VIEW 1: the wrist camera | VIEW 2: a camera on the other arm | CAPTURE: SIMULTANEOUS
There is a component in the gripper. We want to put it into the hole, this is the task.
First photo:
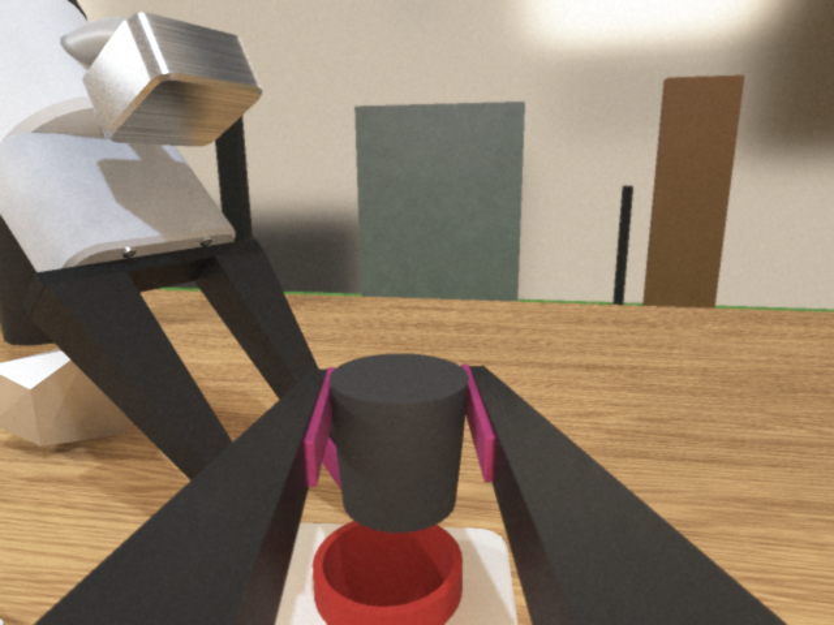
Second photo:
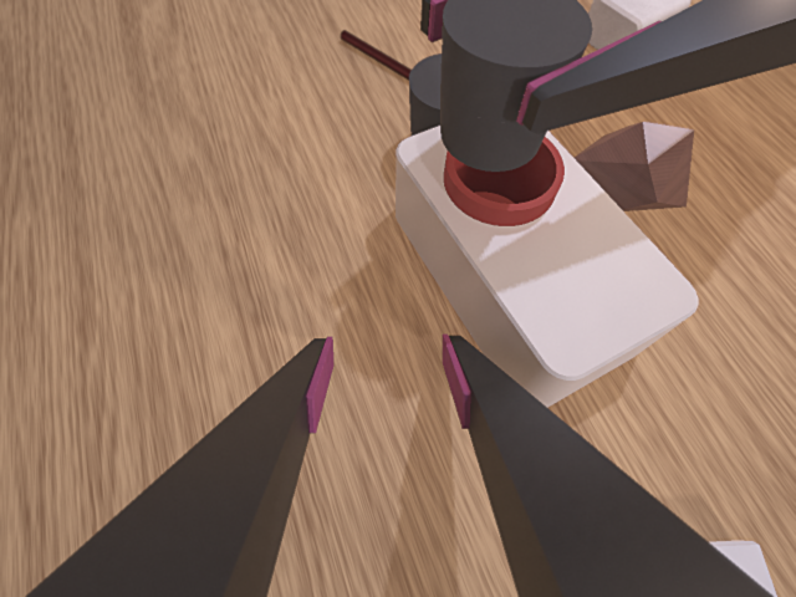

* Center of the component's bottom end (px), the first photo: (399, 497)
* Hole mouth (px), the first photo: (387, 558)
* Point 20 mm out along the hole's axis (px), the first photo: (386, 487)
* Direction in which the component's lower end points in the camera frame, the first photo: [-0.01, 0.97, 0.25]
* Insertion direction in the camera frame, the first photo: [0.01, 0.97, 0.25]
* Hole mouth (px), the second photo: (505, 163)
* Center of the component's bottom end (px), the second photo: (490, 133)
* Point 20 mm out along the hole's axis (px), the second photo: (520, 111)
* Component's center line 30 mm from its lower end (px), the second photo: (513, 34)
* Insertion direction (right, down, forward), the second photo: [-0.02, 0.46, 0.89]
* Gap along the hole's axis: 12.9 mm
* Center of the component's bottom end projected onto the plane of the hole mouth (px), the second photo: (482, 165)
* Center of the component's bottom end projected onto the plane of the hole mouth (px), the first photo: (400, 540)
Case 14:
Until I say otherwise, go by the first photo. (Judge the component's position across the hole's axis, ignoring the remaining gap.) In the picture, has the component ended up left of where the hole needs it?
No
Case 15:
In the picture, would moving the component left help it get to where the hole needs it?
Yes
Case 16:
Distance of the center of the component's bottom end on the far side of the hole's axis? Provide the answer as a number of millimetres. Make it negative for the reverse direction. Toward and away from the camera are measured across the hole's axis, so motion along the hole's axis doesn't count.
6.5
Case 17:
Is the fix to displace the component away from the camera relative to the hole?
No
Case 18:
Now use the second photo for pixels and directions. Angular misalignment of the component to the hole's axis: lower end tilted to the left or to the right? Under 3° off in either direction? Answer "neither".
neither
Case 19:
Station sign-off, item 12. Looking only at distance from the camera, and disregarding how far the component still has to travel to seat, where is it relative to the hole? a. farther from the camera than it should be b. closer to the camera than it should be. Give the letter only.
b
